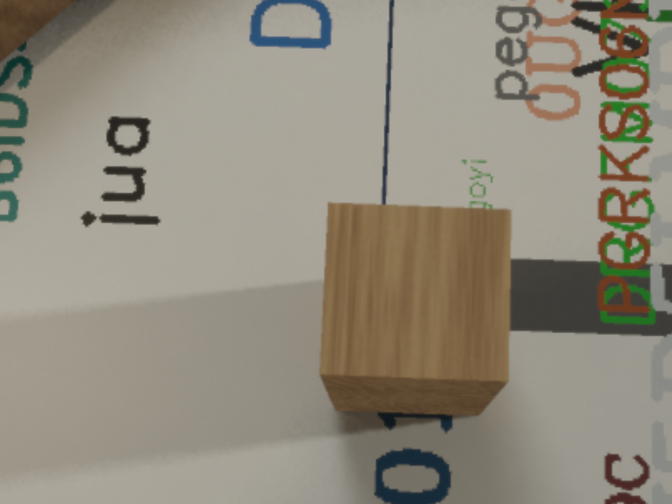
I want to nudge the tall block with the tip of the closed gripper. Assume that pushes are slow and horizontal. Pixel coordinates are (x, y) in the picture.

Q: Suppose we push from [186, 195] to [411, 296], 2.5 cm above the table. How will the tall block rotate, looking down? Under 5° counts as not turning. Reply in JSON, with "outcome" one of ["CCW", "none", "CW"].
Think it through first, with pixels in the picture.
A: In the picture, it goes mostly right.
The center of mass is at [412, 321]. Projected to the push's height, it's at [411, 328].
The push's line passes above the center of mass.
Pushing right, above the center of mass, turns it clockwise.
Answer: {"outcome": "CW"}
